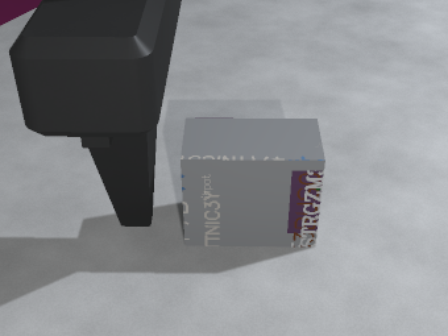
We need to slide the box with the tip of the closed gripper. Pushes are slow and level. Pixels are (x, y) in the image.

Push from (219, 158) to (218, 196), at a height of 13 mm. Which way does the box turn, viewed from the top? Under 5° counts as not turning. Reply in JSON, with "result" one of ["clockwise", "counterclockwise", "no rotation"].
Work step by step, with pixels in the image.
In the image, it goes mostly down.
The center of mass is at (250, 182). Projected to the push's height, it's at (250, 202).
The push's line passes left of the center of mass.
Pushing down, left of the center of mass, turns it counterclockwise.
Answer: {"result": "counterclockwise"}
